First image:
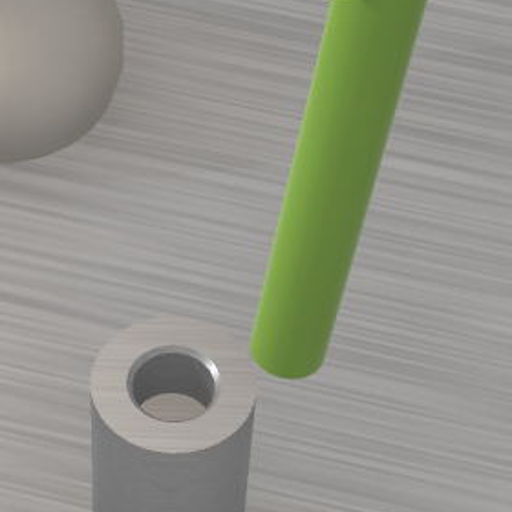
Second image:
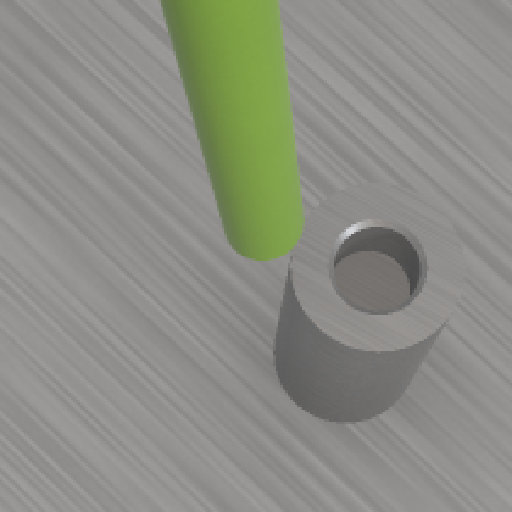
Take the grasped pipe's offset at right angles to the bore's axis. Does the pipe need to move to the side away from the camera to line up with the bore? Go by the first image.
No

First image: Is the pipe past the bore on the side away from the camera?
Yes

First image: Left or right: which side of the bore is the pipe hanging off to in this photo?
right

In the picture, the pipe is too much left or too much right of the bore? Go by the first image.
Too much right

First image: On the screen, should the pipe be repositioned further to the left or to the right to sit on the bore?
It should be repositioned further to the left.

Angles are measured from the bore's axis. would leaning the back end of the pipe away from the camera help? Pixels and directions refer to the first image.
no

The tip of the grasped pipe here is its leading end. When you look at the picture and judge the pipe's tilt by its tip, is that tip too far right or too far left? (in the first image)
The tip is too far left.

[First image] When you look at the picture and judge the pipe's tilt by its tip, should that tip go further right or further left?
The tip should go further right.

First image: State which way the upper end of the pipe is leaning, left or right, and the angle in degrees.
Right, 5 degrees
